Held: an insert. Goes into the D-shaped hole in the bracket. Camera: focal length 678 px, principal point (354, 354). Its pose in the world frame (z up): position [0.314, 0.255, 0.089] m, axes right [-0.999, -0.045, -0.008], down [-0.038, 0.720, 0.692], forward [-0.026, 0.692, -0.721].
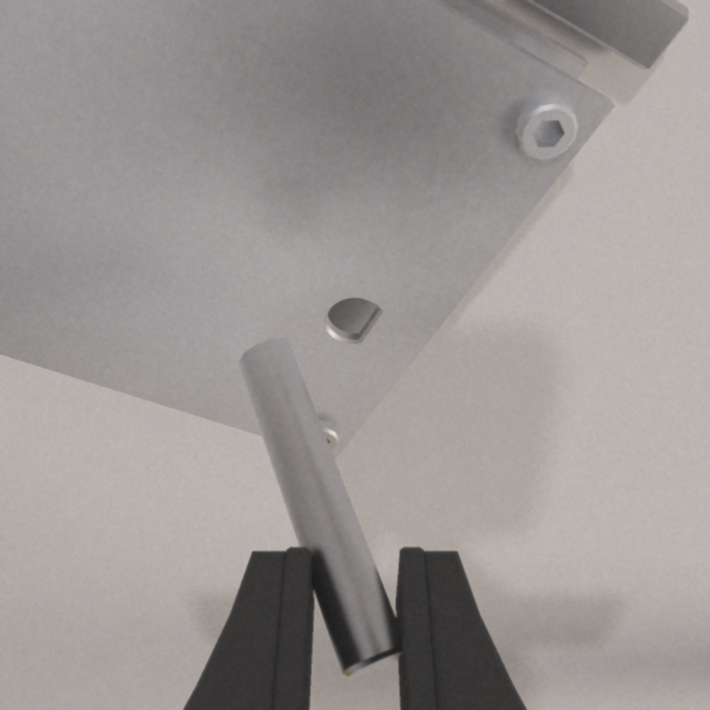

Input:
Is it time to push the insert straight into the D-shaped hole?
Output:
No. Tilt the insert's tail end 23° left and 14° toward the camera, pivoting on its tip. Roll it 27° clockwise, as seen from its tail end. Shift the insert 10.8 mm right and 8.3 mm away from the camera. Then slide it straight in.
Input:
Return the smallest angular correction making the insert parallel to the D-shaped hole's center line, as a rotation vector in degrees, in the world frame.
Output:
[14, 22, 0]
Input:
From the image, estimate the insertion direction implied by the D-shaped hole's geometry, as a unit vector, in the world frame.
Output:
[0.00, 0.00, -1.00]
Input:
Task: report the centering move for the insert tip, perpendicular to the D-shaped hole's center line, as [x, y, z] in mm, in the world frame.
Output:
[-10.4, 8.8, 0.0]
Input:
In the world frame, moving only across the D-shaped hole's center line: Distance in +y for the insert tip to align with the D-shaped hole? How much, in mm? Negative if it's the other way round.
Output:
8.8
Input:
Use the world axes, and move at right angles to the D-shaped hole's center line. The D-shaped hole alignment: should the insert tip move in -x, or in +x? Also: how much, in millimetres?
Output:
-x, 10.4 mm
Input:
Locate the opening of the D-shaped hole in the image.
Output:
(354, 321)
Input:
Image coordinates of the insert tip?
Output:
(269, 354)
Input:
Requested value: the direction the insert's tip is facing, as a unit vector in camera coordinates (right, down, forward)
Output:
[-0.36, -0.80, 0.48]
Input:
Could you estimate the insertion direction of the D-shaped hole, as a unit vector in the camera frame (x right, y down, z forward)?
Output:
[0.01, -0.69, 0.72]
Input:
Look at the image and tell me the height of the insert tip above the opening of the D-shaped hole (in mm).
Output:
16.6 mm
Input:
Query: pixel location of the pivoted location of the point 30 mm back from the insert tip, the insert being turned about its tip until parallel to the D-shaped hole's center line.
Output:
(234, 594)
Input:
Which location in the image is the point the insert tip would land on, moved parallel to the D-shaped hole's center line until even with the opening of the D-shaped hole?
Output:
(281, 269)
